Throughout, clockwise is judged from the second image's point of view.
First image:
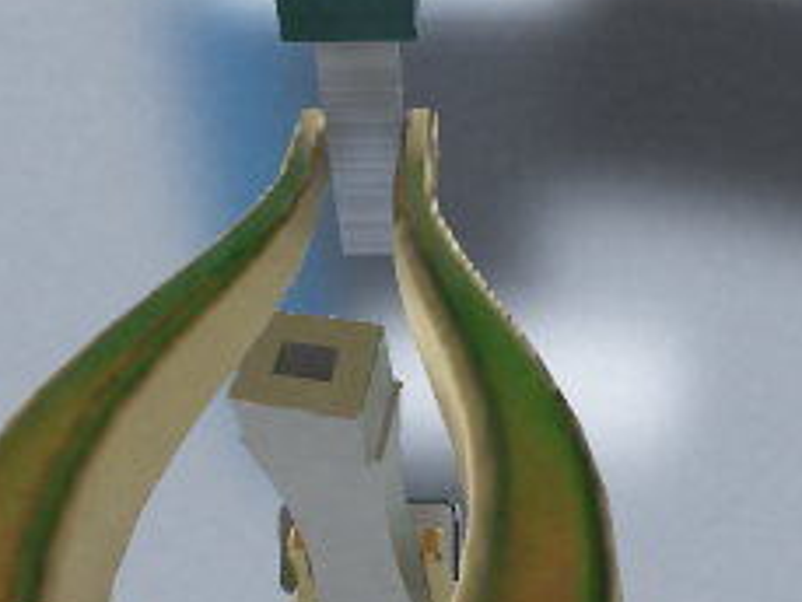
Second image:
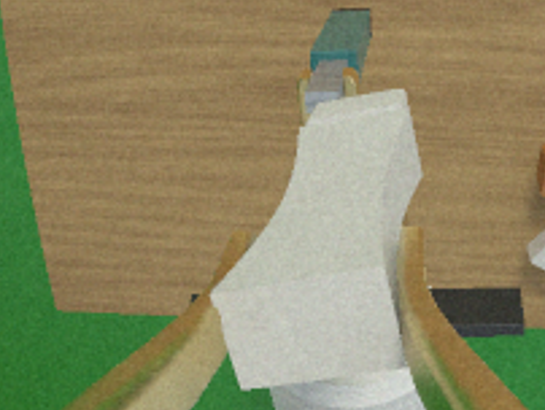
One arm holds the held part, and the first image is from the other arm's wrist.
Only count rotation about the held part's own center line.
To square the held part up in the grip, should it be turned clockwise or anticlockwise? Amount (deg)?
9° clockwise
